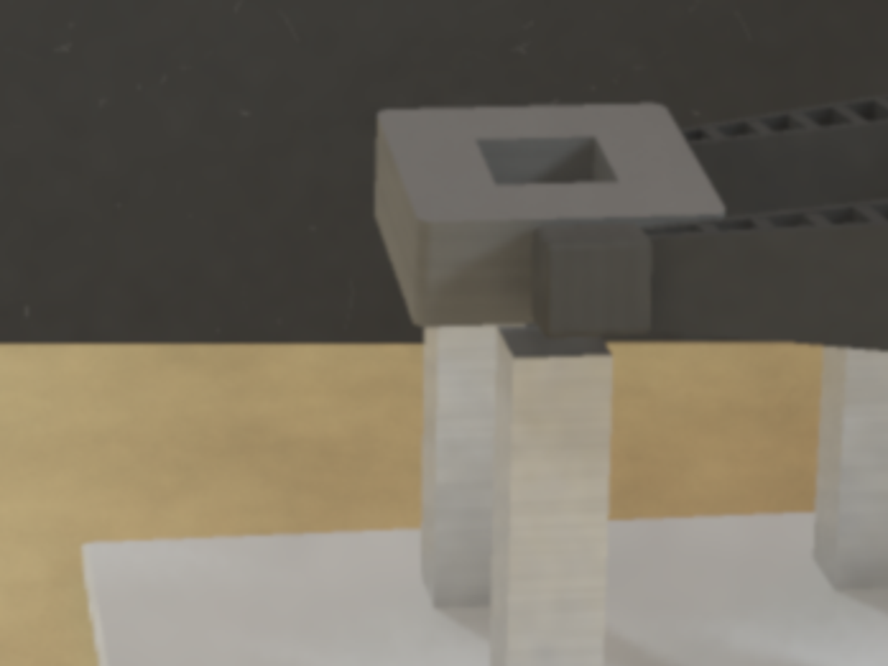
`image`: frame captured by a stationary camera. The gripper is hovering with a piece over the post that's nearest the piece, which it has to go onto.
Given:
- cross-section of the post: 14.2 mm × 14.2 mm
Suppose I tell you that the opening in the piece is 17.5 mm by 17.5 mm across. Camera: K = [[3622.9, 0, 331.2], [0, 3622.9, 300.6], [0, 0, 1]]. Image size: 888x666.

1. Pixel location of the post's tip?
(554,341)

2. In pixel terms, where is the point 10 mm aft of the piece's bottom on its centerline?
(544,198)

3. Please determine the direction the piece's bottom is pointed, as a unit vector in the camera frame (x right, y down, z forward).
[-0.02, 0.91, 0.40]

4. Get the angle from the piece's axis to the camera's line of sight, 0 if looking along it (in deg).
67

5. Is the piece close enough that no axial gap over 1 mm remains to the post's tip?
no

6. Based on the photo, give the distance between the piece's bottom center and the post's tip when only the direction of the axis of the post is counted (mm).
10.6

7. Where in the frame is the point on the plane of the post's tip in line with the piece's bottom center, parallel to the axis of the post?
(539,333)

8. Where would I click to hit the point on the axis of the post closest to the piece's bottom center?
(556,270)

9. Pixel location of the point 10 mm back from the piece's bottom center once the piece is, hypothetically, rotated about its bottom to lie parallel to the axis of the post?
(542,196)

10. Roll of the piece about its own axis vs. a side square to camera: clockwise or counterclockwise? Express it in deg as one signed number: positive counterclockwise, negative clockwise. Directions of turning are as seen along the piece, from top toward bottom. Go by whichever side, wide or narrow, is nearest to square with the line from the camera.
11

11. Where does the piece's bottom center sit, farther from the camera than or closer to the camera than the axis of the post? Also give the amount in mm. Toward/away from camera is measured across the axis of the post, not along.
3.3 mm farther

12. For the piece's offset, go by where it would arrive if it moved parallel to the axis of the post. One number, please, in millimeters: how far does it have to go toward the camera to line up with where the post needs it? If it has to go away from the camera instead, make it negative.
+3.3 mm

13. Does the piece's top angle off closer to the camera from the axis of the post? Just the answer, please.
yes

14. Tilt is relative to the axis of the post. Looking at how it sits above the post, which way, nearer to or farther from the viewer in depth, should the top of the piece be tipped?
Away from the viewer
